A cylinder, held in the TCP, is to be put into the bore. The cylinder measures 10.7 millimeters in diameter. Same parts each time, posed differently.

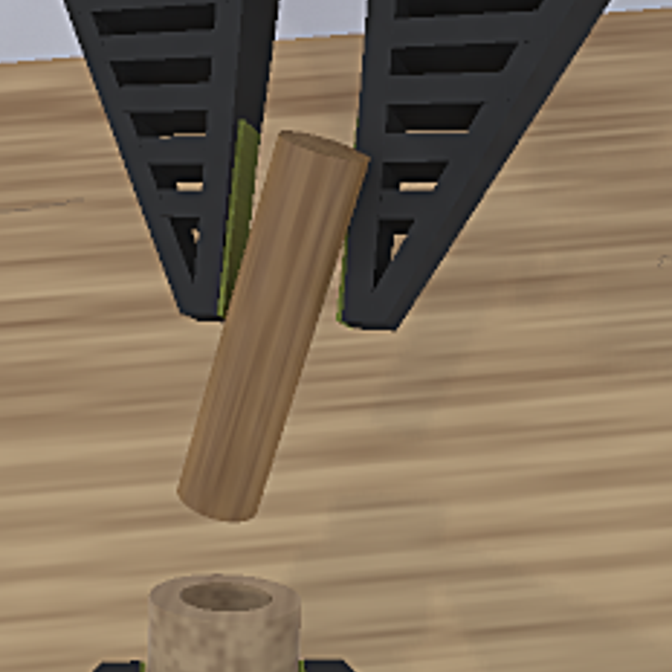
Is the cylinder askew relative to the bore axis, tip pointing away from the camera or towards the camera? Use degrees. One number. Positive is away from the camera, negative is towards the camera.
15

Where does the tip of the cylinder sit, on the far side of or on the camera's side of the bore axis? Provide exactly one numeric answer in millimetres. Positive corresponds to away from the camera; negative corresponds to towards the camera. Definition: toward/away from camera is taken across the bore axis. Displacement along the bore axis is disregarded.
0.3

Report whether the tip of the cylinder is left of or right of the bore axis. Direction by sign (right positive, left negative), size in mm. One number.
-1.5

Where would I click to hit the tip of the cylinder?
(217, 499)

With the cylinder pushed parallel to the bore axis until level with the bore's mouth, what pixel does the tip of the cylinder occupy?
(214, 595)

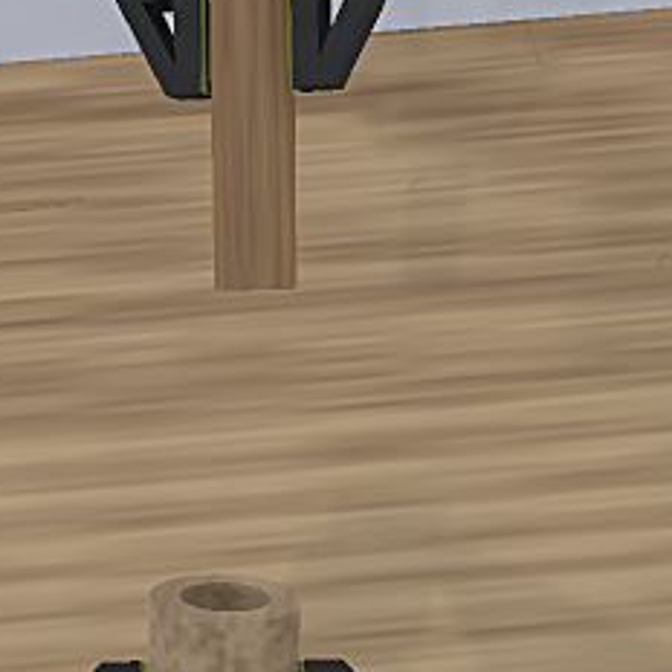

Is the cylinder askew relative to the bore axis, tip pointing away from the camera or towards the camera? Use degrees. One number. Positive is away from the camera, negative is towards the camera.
-1

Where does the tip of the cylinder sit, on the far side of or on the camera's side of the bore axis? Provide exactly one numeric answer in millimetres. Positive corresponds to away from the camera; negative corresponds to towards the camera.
6.5

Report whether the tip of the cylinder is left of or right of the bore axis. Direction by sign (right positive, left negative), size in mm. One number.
2.4

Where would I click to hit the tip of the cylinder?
(255, 289)

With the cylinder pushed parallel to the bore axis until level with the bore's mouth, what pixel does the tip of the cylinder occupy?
(244, 582)

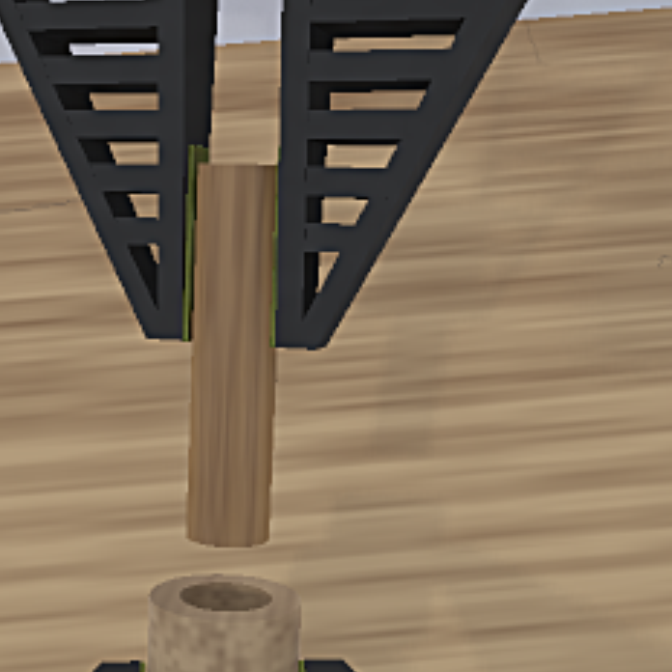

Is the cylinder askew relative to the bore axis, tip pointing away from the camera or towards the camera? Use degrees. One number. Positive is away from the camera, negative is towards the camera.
0

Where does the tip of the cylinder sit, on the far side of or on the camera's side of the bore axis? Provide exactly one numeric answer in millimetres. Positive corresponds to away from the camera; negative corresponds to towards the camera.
0.0

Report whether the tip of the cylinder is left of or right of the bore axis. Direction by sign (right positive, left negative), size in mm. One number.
0.0

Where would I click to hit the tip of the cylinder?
(227, 536)

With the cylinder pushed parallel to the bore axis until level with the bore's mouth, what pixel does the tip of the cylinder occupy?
(225, 596)

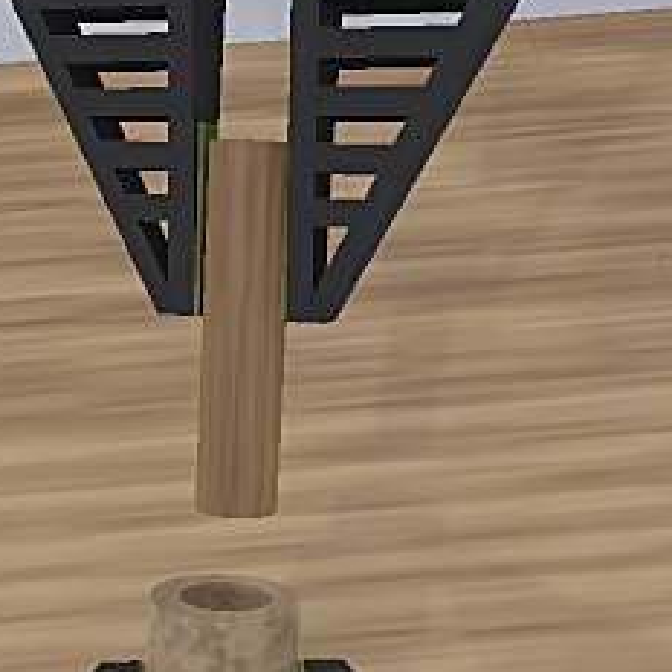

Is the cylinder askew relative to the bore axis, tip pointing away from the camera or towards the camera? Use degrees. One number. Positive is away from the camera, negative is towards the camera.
0

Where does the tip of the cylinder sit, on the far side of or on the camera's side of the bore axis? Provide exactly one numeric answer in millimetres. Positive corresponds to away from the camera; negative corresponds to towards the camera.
2.9

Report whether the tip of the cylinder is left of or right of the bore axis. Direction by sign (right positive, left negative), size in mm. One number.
0.9

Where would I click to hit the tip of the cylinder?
(236, 508)

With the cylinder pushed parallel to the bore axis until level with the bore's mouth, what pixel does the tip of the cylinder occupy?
(233, 590)

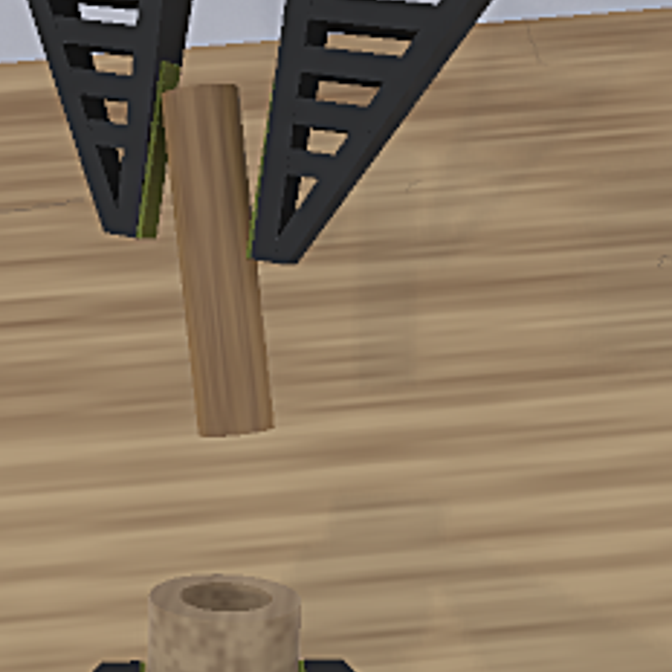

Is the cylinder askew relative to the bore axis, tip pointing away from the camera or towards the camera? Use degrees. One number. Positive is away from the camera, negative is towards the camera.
-3

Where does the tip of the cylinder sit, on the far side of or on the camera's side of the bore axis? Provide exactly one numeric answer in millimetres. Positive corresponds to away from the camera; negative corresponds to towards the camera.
14.7

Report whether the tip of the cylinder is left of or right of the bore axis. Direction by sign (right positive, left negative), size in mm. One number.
0.7

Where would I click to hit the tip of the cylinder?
(236, 431)

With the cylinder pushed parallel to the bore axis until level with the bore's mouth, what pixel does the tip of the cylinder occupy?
(231, 564)

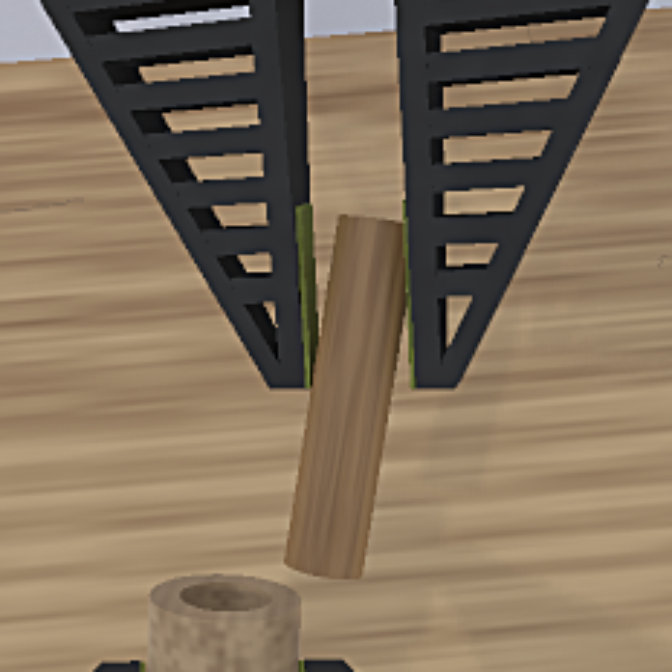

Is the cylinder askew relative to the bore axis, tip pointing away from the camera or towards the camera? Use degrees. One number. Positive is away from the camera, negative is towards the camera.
-3

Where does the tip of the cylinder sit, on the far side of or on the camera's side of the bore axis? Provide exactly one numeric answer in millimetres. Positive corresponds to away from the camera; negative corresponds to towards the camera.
7.4

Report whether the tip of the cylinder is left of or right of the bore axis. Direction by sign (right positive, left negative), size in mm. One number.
12.7

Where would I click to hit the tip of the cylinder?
(323, 568)

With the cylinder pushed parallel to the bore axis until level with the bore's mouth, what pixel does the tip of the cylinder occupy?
(322, 584)

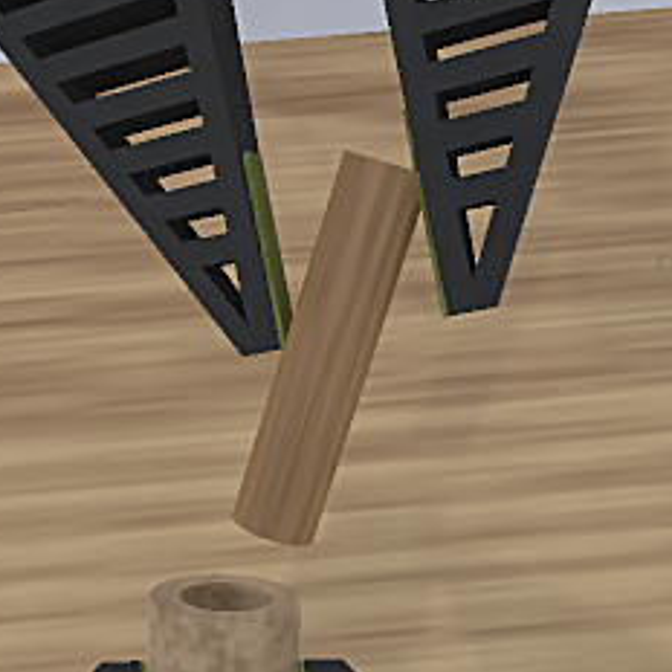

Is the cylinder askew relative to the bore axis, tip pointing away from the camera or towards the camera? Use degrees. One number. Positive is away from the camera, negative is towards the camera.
4

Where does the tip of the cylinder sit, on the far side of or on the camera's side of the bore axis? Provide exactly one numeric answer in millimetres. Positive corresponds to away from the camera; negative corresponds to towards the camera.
-2.7

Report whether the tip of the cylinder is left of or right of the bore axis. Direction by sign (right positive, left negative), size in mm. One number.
5.7

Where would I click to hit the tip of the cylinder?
(272, 527)

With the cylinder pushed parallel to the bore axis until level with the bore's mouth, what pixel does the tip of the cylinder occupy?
(269, 605)

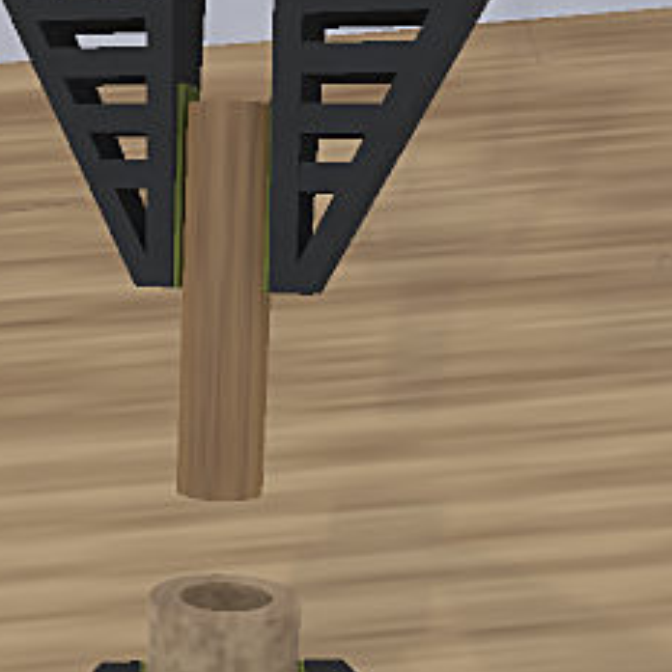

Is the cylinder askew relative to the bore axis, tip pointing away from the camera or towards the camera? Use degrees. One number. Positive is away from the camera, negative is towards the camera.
0

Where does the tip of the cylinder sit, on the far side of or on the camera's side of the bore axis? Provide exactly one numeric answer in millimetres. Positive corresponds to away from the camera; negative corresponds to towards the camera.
-4.3

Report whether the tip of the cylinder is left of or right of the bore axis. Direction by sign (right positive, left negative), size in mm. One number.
-1.2

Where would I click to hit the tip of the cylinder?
(219, 491)

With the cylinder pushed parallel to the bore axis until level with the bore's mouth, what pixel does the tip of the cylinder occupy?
(215, 606)
